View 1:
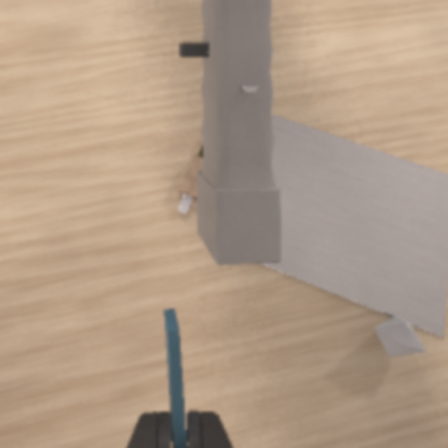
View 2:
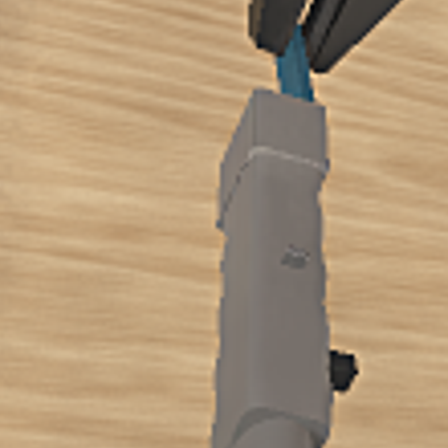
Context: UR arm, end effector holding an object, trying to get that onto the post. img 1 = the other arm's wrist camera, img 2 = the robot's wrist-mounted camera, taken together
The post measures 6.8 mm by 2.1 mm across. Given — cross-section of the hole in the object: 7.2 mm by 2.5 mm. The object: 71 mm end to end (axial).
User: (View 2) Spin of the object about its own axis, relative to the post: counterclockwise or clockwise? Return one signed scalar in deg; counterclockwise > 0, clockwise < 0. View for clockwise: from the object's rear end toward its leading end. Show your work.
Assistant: Across its leading end, its midline runs from (236, 125) to (307, 145)
Matched to the post, that would run from (237, 124) to (307, 146)
So it's rolled about 2° counterclockwise
So: 2

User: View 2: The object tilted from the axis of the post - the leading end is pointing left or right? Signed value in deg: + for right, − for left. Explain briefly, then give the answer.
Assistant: Leading end at (272, 135)
30 mm back along its center line: (271, 345)
If it were straight, that would be at (299, 336)
The difference has a component of 29.4 px left
At about 9.52 px/mm, that's 29.4 / 9.52 = 3.1 mm
Its rear end leans asin(3.1 / 30) = 6° that way, so its leading end points right
So: 6

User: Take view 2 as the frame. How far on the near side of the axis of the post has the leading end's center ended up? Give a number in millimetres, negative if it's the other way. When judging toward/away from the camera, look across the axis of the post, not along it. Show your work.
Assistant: View 2: leading end at (272, 135), post at (302, 128)
View 1: leading end at (236, 247), post at (171, 319)
Let g be the gap along the axis, d the offset away from view 2's camera, and s the offset to the right in view 2
s ≈ -4.3 mm
In view 2 it looks 0.1 mm out along the axis: 0.67 g + 0.75 d + 0.01 s = 0.1
In view 1 it looks 9.0 mm out along the axis: 0.87 g + 0.41 d - 0.27 s = 9.0
Solving: g = 15.4 mm, d = -13.6 mm
So: 13.6

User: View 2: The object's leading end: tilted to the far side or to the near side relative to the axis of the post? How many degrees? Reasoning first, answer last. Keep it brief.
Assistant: If it were straight, the object would be seen about 42° from end-on
It's seen about 44° from end-on
Its rear end leans 44 - 42 = 2° to the far side, so its leading end points to the near side
So: 2° to the near side
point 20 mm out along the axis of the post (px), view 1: (163, 203)
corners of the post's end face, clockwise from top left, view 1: (163, 309), (174, 307), (179, 329), (167, 331)
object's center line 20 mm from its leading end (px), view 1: (235, 118)
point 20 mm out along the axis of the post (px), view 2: (321, 234)
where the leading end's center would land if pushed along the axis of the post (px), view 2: (262, 61)
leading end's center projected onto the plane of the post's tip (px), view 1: (243, 345)

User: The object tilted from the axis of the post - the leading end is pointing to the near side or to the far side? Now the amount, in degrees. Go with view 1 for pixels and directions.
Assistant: 5° to the near side
